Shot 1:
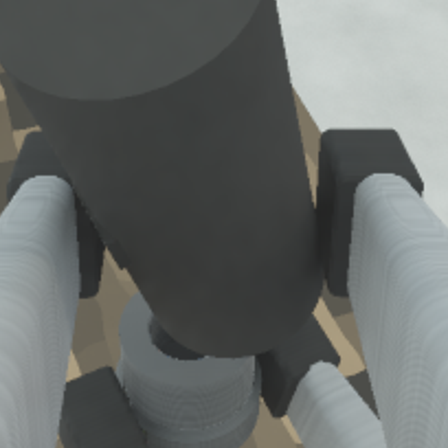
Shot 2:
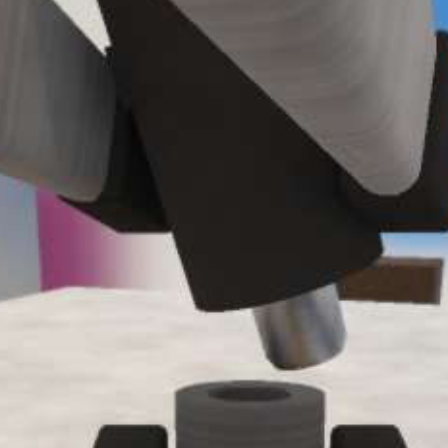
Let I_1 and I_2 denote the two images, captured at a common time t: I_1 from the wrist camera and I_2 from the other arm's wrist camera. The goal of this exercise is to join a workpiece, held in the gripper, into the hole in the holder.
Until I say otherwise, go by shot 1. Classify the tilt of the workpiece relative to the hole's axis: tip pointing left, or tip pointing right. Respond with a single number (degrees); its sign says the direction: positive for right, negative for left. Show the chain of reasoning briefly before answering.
Tip at x=245, y=303
50 mm back along its center line: x=182, y=137
If it were straight, that would be at x=261, y=55
The difference has a component of 77.2 px left
At about 8.19 px/mm, that's 77.2 / 8.19 = 9.4 mm
Its back end leans asin(9.4 / 50) = 11° that way, so its tip points right
Answer: 11
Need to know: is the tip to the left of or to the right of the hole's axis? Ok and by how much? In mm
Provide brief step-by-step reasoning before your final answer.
Tip at x=245, y=303, hole at x=188, y=327
Gap along the axis ≈ 6.2 mm
Pushed straight in, it lands at x=244, y=326
Its miss has a component of 56.5 px right
Scale that way ≈ 5.94 px/mm
Offset = 56.5 / 5.94 = 9.5 mm
Answer: 9.5 mm right
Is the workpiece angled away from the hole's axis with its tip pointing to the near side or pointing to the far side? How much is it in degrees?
15 deg to the far side
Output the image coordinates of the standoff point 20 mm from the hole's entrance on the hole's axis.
x=187, y=247
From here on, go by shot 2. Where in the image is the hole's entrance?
x=250, y=392
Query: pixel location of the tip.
x=308, y=356
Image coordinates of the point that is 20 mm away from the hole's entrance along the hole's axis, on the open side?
x=251, y=258
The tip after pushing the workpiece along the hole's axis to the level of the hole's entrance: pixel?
x=307, y=398
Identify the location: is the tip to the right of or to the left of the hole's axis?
right
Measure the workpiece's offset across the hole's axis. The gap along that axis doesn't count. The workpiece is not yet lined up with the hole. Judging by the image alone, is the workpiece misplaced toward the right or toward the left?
Toward the right
